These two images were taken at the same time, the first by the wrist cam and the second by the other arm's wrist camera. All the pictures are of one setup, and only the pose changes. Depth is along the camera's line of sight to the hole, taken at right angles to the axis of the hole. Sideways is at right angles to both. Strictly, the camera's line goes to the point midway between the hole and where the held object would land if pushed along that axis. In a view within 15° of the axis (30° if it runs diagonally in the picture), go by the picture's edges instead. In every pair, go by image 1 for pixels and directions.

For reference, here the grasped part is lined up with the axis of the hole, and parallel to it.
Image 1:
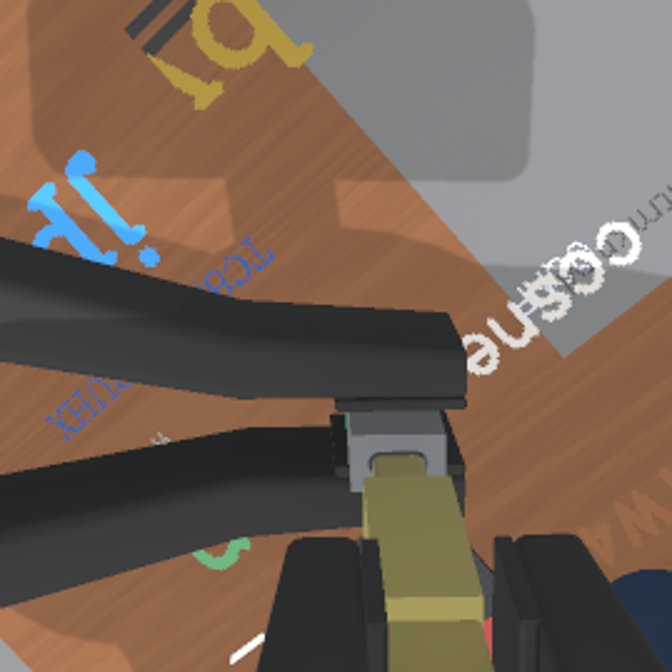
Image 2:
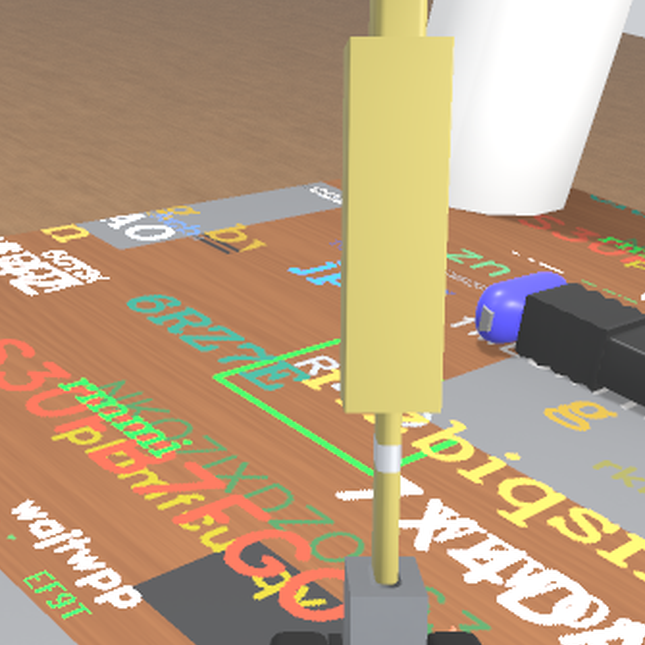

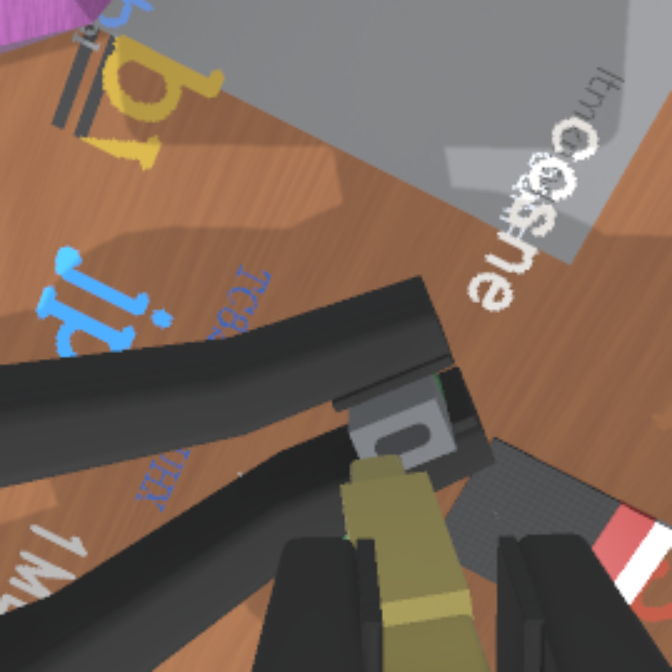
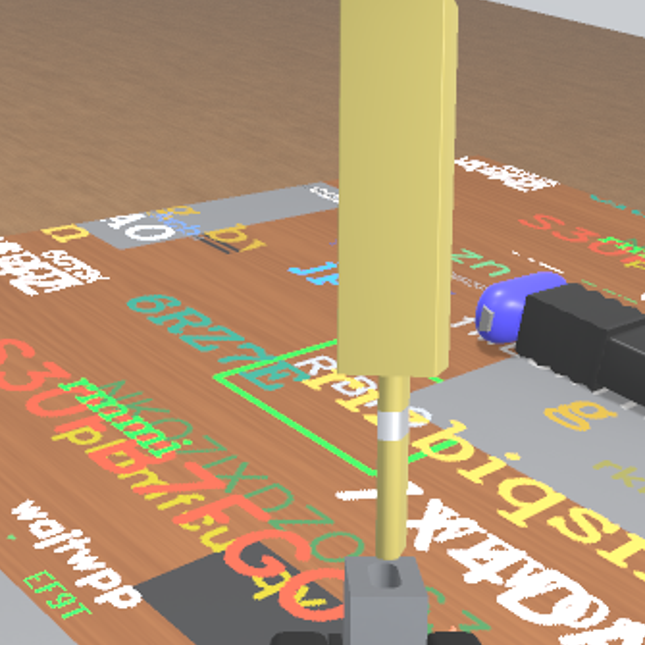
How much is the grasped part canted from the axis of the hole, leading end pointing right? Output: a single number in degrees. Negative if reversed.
-3
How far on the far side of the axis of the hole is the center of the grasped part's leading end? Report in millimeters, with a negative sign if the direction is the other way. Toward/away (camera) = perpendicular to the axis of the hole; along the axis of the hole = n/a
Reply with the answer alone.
1.1
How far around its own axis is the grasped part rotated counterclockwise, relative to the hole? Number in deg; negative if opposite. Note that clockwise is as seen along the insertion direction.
-15
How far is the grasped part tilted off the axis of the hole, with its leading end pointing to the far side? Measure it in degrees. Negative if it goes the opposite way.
1
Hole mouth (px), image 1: [402, 441]
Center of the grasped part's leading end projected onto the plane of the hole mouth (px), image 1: [374, 454]

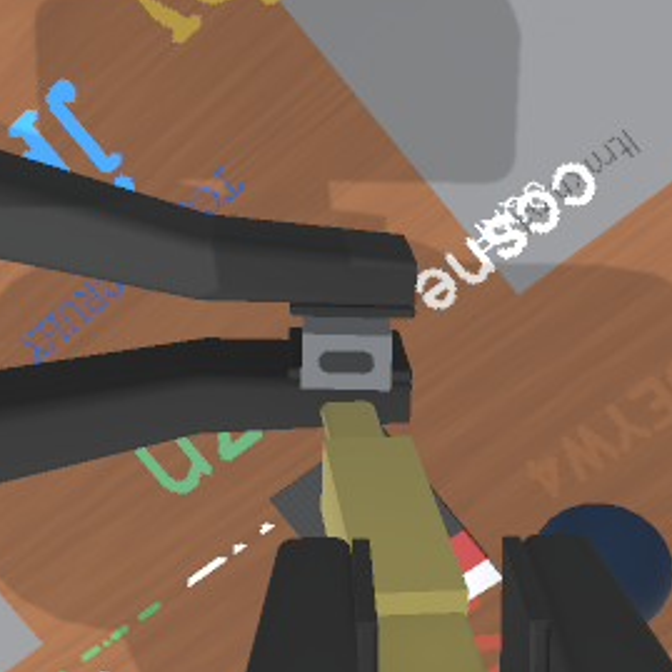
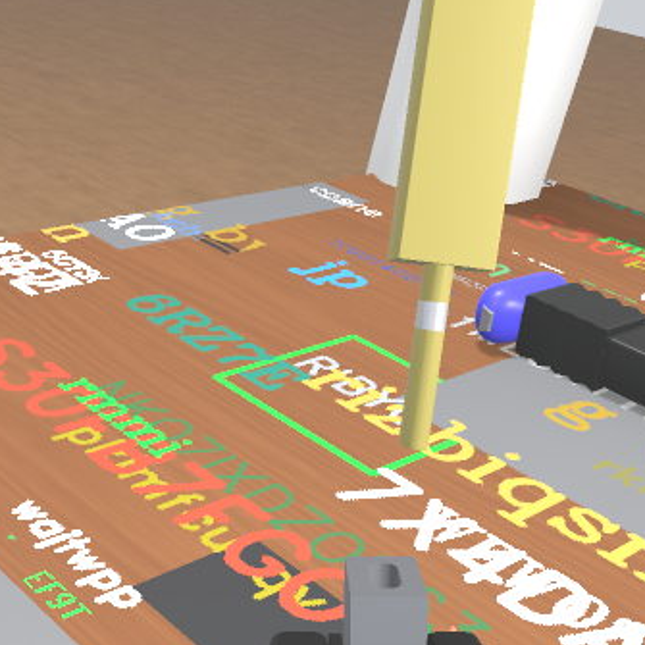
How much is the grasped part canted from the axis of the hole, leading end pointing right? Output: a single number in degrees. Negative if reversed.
-5
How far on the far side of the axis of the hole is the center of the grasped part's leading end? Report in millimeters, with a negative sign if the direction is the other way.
2.0
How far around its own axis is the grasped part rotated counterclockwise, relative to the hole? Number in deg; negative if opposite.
1
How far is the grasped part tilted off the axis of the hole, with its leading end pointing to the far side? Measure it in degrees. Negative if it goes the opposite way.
-8
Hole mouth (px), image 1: [346, 362]
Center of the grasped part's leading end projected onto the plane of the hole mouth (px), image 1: [345, 380]

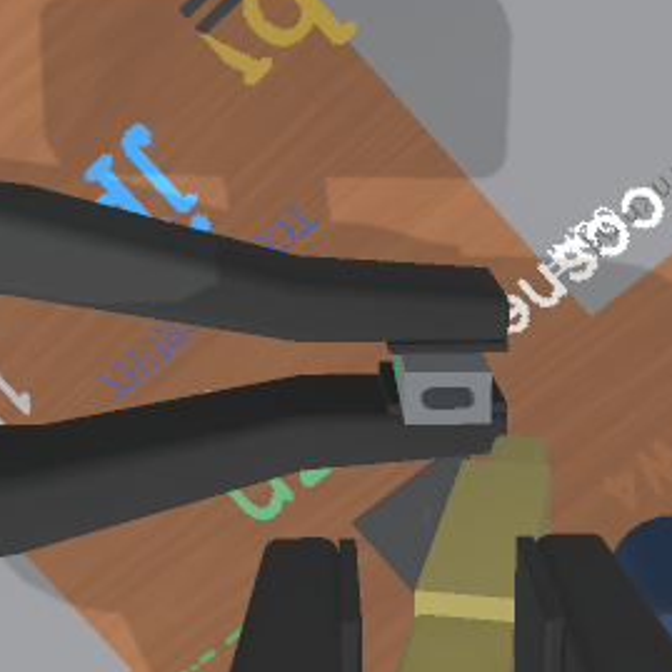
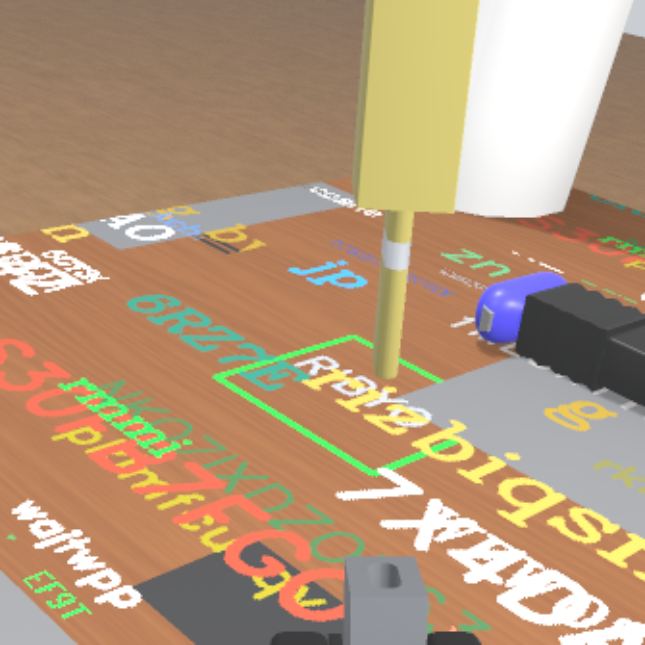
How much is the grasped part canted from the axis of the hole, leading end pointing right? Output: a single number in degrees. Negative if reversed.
14
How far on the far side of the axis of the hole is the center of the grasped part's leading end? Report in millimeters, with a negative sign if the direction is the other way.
2.3
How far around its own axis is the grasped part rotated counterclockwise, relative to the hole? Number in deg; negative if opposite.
0
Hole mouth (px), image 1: [448, 398]
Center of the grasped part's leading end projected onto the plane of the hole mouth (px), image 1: [501, 398]

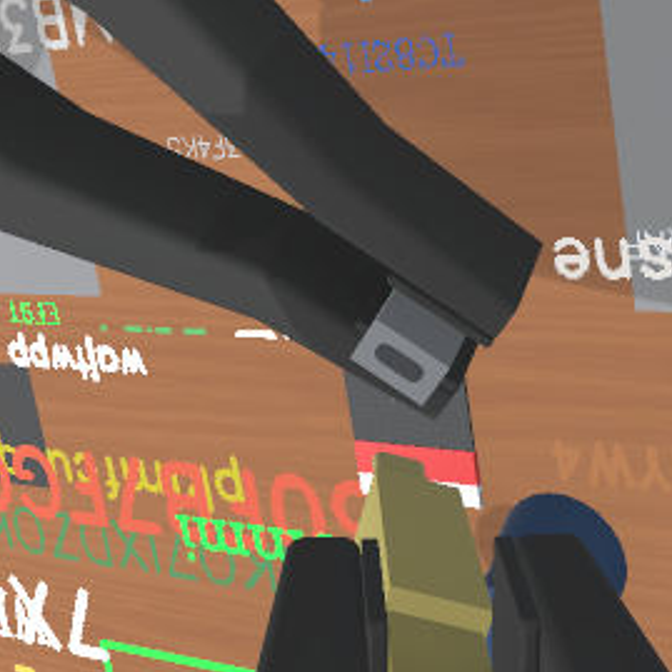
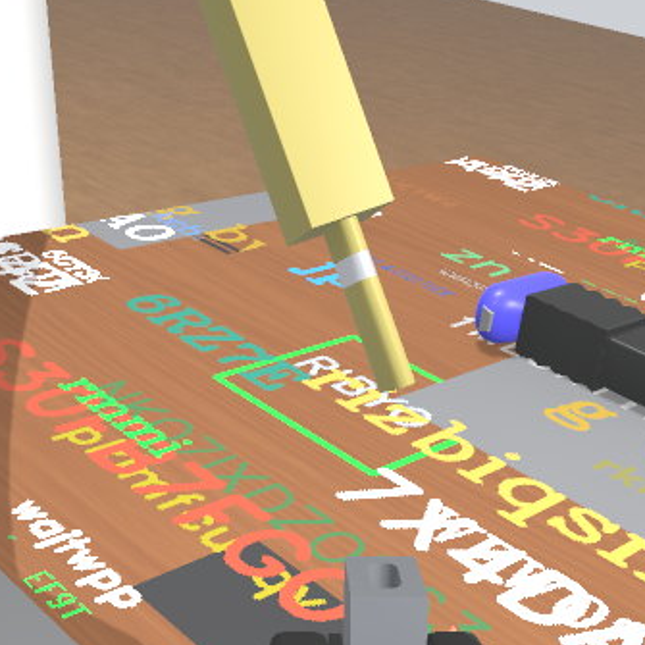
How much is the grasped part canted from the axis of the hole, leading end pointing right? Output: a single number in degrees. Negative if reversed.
-11
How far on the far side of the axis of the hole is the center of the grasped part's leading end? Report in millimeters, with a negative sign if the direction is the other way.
1.8
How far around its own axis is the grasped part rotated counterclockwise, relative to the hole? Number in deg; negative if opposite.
16
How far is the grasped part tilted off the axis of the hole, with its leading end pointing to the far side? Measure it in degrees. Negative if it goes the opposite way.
19
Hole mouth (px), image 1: [399, 363]
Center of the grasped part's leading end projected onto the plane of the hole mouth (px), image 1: [432, 396]
